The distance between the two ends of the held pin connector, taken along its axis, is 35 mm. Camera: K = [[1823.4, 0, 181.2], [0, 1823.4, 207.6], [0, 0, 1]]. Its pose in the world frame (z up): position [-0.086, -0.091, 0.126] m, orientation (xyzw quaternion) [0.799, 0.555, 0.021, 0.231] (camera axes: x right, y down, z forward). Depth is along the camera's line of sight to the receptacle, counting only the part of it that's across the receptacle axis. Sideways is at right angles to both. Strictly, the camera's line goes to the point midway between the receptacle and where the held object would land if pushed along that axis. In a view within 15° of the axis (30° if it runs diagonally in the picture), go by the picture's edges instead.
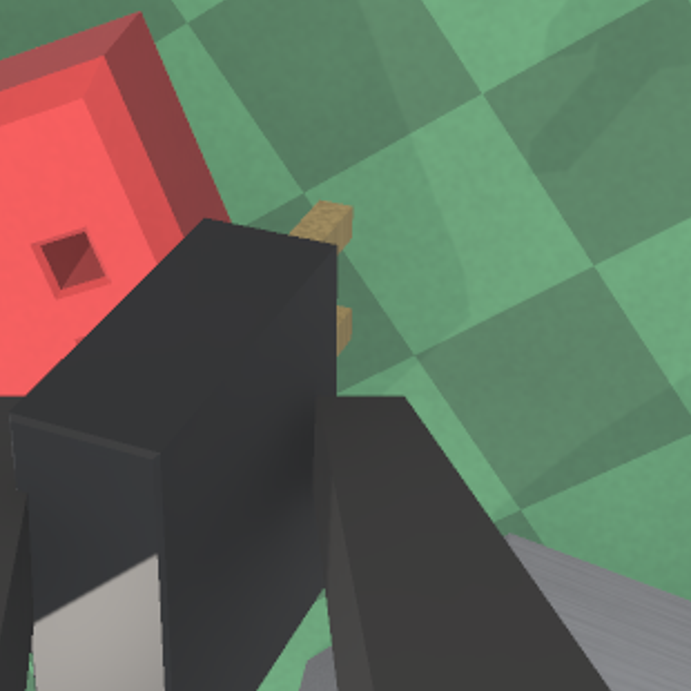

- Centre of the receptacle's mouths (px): (114, 358)
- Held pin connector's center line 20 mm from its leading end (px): (210, 477)
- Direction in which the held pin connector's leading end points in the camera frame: [0.45, -0.43, 0.78]
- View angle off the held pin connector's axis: 38°
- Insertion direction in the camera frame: [0.22, -0.39, 0.89]
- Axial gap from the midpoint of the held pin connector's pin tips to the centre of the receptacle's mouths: 1.2 mm
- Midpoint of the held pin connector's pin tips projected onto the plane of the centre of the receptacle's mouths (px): (338, 312)
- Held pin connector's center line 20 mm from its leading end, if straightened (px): (286, 469)
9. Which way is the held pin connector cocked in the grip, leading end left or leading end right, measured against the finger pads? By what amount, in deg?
27° right
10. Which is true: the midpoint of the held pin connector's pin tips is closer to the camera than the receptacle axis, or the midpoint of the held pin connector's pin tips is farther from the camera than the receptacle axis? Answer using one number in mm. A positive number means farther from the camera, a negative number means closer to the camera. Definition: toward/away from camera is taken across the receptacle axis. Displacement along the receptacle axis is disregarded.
-11.0
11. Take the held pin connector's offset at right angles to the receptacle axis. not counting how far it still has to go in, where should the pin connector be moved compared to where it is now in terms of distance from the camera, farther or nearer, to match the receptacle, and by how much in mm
farther, 11.0 mm
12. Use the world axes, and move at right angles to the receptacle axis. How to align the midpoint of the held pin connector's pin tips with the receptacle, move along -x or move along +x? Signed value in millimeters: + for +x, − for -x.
-1.2
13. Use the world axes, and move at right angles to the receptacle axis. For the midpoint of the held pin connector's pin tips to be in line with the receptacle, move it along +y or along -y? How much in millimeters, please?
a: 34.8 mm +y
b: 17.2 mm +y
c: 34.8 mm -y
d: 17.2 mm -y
d
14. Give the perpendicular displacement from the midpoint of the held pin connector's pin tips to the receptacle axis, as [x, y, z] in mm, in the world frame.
[-1.2, -17.2, 0.0]
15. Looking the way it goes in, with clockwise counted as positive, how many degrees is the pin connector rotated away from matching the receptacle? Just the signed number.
+23
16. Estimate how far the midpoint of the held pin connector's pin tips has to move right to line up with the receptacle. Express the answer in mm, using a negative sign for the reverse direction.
-13.3
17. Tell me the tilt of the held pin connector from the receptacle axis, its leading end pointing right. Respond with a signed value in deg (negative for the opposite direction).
11
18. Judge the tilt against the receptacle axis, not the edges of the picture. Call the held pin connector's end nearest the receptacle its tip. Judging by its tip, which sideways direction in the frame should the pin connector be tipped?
Left
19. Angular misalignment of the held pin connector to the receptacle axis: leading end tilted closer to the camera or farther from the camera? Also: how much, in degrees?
9° closer
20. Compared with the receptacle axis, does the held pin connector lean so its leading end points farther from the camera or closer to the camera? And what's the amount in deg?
9° closer
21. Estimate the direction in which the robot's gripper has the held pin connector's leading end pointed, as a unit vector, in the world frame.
[0.02, 0.25, -0.97]
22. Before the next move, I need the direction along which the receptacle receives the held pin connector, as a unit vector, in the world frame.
[0.00, 0.00, -1.00]
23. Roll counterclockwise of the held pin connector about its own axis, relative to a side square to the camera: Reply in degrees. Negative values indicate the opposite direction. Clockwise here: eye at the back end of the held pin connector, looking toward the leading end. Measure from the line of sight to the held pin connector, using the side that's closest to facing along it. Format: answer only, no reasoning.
32
